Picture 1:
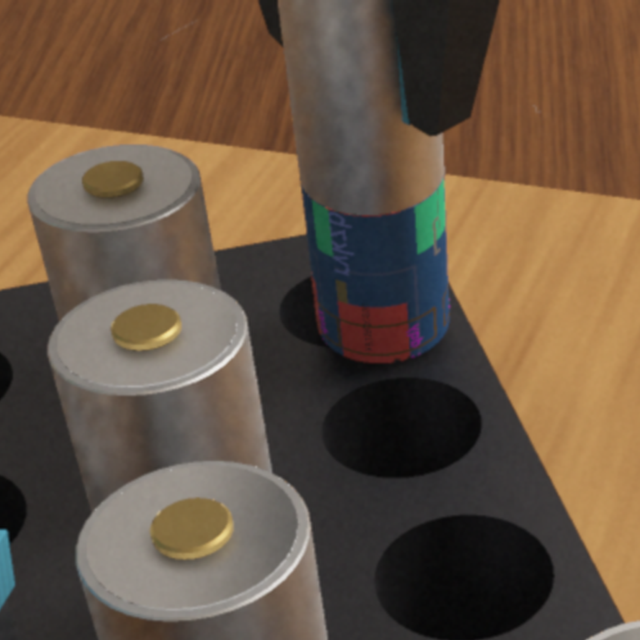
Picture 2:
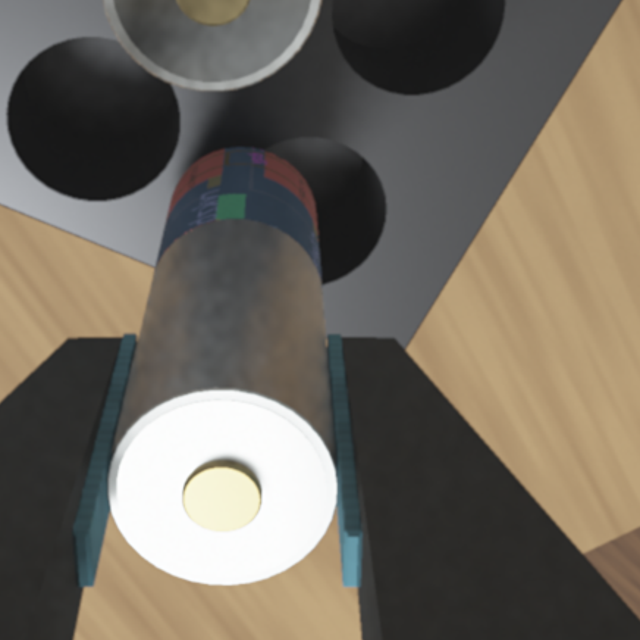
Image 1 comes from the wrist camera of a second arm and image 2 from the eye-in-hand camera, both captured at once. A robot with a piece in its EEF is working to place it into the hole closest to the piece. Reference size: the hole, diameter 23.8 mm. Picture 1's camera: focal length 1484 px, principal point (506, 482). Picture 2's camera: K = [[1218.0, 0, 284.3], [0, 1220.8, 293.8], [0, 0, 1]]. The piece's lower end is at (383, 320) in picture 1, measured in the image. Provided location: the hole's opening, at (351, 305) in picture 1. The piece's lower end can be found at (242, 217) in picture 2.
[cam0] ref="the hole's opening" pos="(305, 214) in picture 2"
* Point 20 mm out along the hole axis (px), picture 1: (339, 198)
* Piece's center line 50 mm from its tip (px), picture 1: (361, 36)
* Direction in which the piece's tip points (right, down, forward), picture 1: [0.00, 0.68, 0.73]
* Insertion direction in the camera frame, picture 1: [0.02, 0.75, 0.66]
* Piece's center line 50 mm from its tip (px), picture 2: (230, 385)
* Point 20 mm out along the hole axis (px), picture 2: (322, 276)
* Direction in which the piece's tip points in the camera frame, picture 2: [-0.01, -0.41, 0.91]
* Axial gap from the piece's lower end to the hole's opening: 2.1 mm
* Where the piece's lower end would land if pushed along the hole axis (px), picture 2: (241, 211)
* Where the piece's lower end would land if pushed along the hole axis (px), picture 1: (384, 331)
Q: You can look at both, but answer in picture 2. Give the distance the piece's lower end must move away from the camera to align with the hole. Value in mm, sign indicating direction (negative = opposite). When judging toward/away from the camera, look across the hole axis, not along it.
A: 2.7
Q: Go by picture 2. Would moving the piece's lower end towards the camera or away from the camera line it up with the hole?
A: Away
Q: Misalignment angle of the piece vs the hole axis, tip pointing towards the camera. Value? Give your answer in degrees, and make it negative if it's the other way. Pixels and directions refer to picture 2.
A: -4.1
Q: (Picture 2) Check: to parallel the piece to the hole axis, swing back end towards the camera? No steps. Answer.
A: No
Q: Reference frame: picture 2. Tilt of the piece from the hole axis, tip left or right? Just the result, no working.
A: Right
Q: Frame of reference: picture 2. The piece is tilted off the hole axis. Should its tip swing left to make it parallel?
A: Yes
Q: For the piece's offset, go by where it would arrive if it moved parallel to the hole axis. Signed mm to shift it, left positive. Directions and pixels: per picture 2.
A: -9.0 mm
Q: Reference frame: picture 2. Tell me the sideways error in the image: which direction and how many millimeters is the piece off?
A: Left, 9.0 mm
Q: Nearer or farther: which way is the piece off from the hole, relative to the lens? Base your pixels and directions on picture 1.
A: Nearer
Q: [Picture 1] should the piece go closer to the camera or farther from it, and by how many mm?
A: farther from the camera, 8.0 mm
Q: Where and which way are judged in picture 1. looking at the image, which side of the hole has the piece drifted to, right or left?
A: right
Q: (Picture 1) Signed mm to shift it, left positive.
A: 4.9 mm
